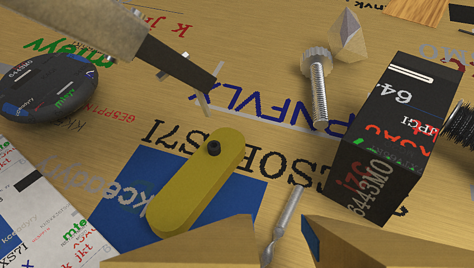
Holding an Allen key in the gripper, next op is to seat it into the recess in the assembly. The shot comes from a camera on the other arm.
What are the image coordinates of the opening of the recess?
(213, 144)
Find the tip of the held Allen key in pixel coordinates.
(208, 114)
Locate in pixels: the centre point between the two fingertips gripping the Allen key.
(198, 77)
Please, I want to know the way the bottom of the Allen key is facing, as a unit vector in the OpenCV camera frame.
[0.18, 0.55, 0.81]
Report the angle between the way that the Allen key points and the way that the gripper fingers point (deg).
26
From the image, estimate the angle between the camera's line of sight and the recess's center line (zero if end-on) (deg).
38
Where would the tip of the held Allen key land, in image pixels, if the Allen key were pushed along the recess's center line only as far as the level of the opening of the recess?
(211, 138)
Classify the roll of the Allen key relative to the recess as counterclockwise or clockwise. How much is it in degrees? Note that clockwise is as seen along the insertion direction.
Can't tell exactly from this view: somewhere between 38 degrees clockwise and 5 degrees counterclockwise. I'd look again from closer, or from another side.
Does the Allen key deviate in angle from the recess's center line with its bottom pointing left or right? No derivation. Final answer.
Right
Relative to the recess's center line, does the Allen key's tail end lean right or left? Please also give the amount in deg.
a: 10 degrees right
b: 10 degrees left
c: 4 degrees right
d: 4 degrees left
b
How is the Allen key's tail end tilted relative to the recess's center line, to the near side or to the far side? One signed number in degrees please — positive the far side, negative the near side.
-5
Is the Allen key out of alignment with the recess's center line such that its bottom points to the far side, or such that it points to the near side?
Far side
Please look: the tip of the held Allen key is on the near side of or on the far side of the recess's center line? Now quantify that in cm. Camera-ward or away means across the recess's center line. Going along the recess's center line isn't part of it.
0.55 cm to the far side
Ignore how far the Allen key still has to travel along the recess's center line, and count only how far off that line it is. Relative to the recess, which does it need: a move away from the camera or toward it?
toward
